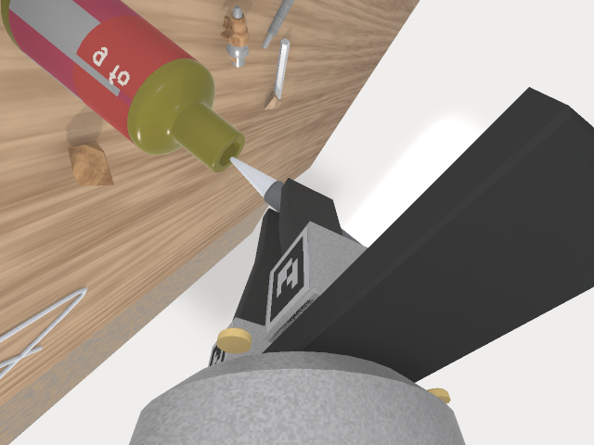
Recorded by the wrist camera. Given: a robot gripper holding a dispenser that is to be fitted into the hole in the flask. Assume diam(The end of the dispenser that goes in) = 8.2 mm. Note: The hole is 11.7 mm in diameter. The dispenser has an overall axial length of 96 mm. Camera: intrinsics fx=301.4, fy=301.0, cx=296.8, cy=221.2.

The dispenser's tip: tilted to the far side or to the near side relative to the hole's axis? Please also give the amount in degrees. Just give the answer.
1° to the far side
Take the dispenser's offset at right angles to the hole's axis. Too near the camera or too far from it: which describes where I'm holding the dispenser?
Too near the camera.
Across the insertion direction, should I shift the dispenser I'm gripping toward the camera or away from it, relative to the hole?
I should shift it away from the camera.
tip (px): (231, 158)
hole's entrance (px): (229, 154)
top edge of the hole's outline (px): (239, 142)
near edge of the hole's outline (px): (225, 150)
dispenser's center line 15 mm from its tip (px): (262, 182)
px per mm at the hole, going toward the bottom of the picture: 2.6
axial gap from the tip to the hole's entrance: 2.4 mm
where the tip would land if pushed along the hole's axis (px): (226, 154)
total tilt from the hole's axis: 1°
